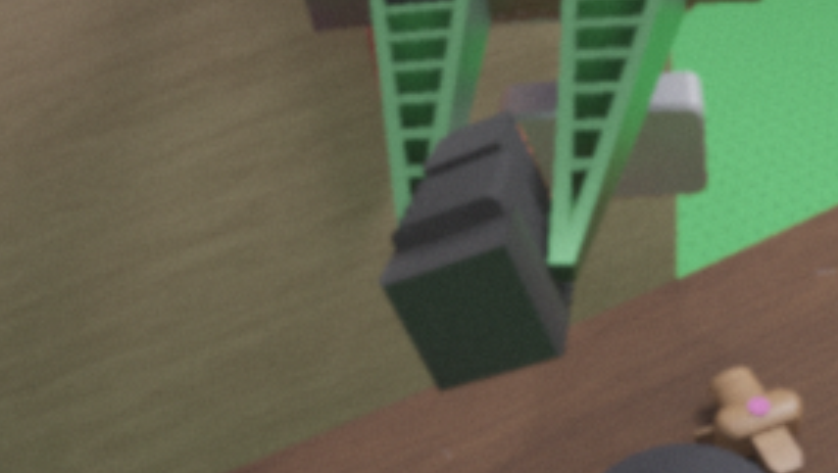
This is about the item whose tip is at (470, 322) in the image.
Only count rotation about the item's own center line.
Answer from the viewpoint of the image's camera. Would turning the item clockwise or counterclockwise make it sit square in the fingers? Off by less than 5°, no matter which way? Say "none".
Clockwise
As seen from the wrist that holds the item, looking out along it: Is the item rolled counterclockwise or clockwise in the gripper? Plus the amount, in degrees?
Clockwise, 19°
